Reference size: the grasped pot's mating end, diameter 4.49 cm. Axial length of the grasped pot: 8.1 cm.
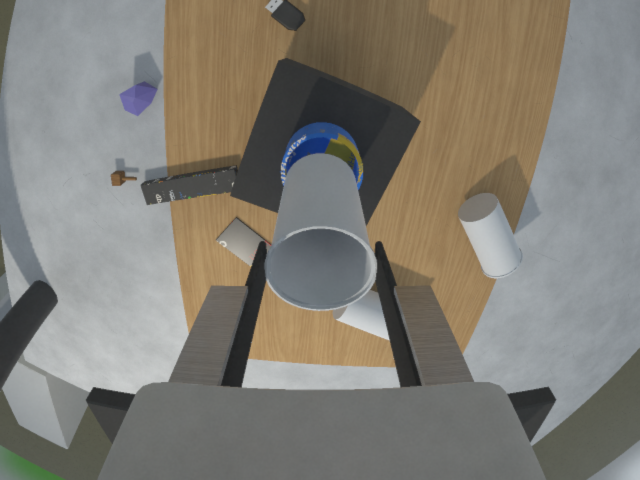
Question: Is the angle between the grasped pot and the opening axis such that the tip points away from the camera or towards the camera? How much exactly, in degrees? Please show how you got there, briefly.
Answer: If it were straight, the grasped pot would be seen about 22° from end-on
It's seen about 29° from end-on
Its back end leans 29 - 22 = 7° away from the camera, so its tip points towards the camera
So: 7° towards
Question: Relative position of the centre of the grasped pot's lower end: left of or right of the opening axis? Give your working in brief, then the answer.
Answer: Tip at (320, 186), opening at (322, 173)
Gap along the axis ≈ 22.2 mm
Pushed straight in, it lands at (320, 174)
Its miss has a component of 1.6 px left
Scale that way ≈ 1.46 px/mm
Offset = 1.6 / 1.46 = 1.1 mm
So: left
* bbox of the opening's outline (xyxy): [285, 137, 358, 206]
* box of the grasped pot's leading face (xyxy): [285, 153, 355, 215]
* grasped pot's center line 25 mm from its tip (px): (320, 207)
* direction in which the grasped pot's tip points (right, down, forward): [0.00, -0.60, 0.80]
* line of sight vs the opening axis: 20°
